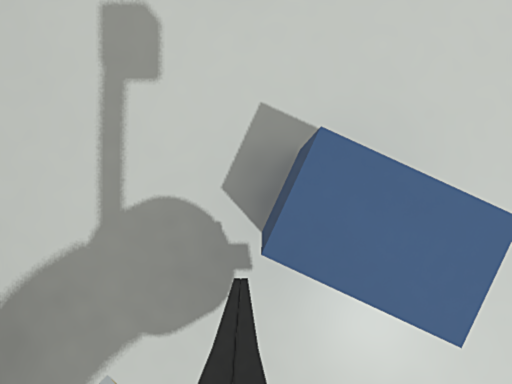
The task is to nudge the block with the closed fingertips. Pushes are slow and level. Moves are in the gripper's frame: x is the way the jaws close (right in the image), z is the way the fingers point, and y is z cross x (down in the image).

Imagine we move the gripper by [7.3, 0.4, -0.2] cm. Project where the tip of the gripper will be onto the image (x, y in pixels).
[391, 298]

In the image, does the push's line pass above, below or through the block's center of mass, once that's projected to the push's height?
Below it

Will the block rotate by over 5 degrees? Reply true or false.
true

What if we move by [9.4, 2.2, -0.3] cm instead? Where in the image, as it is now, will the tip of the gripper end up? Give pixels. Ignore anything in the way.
[426, 325]

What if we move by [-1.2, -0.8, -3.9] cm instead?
[202, 354]

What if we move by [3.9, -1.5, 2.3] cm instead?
[317, 236]

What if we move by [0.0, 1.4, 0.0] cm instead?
[243, 308]

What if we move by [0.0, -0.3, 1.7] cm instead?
[243, 261]

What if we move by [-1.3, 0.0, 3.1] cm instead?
[222, 248]
